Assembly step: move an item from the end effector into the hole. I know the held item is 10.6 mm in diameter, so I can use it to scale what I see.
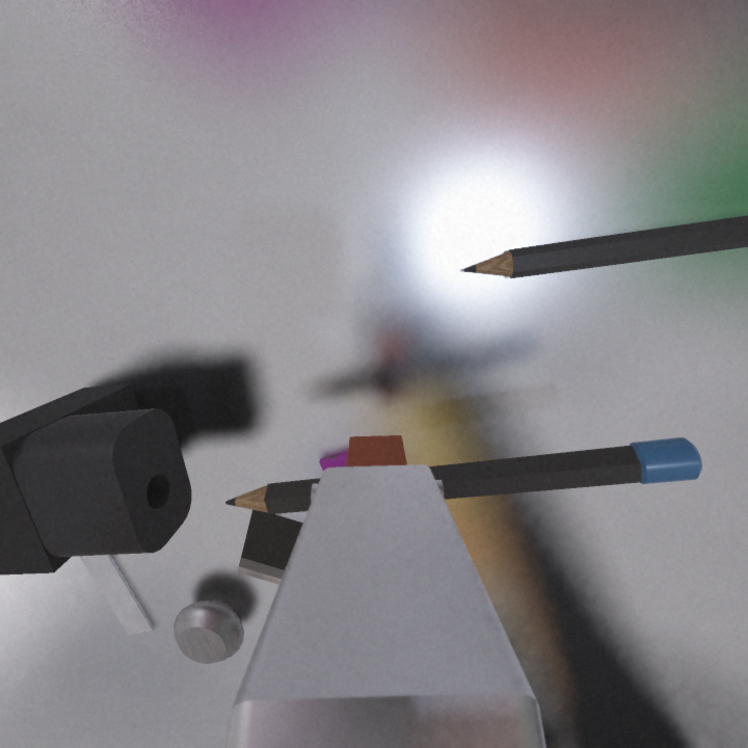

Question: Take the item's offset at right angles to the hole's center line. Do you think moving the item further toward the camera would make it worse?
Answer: Yes
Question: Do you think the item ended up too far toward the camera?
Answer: Yes
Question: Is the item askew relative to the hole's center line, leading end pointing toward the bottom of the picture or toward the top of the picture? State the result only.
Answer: down
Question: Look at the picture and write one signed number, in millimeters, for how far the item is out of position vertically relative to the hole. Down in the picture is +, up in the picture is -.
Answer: +5 mm
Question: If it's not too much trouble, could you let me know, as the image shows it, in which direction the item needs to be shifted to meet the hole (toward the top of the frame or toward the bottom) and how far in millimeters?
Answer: Toward the top of the frame, 5 mm
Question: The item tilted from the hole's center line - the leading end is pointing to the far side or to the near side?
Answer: far side
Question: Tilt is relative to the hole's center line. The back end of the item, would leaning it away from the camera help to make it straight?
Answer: Yes
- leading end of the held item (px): (226, 502)
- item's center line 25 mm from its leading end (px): (296, 495)
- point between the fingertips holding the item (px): (376, 477)
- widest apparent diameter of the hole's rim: 37 px
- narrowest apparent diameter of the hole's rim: 22 px
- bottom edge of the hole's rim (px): (156, 509)
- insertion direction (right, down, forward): [-0.99, 0.09, 0.10]
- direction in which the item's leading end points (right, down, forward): [-0.96, 0.16, 0.22]
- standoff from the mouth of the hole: 28 mm
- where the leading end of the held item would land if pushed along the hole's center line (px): (147, 507)
